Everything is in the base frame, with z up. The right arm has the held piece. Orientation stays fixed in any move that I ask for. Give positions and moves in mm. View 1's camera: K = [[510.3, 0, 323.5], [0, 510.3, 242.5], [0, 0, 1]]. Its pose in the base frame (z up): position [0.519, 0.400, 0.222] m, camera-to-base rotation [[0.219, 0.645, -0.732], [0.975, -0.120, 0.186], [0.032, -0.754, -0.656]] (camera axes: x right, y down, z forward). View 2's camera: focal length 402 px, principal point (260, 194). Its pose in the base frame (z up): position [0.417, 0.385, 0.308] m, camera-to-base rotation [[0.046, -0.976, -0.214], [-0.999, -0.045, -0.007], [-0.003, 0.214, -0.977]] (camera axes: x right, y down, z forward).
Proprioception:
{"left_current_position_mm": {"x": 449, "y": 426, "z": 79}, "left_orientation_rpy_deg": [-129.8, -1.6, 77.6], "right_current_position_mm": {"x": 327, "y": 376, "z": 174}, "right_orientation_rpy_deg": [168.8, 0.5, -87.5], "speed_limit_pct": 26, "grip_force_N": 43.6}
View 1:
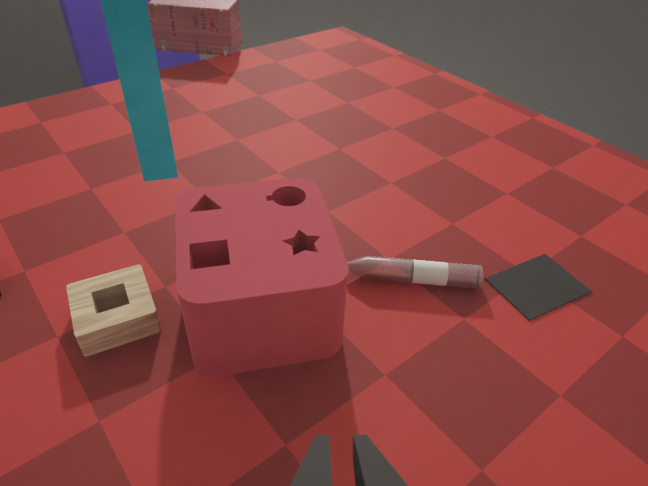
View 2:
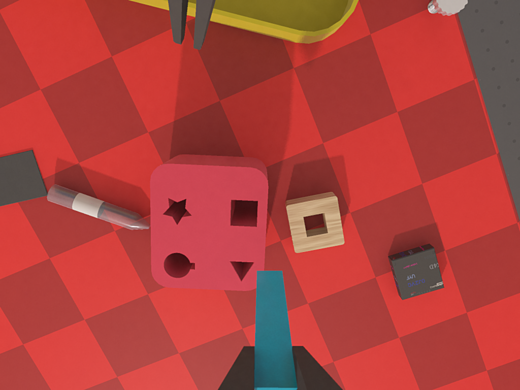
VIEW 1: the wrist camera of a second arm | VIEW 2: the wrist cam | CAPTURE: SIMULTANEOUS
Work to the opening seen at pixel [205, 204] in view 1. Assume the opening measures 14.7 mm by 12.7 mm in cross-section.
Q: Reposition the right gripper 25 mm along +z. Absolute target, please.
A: {"x": 327, "y": 376, "z": 199}
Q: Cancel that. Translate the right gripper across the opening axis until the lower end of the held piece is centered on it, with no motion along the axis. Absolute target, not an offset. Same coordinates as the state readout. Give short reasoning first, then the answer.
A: Now at {"x": 327, "y": 376, "z": 174}
Move by {"x": -4, "y": 16, "z": 0}
x: 327 - 4 = 323
y: 376 + 16 = 392
z: 174 + 0 = 174
Answer: {"x": 323, "y": 392, "z": 174}
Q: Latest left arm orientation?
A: [-129.8, -1.6, 77.6]
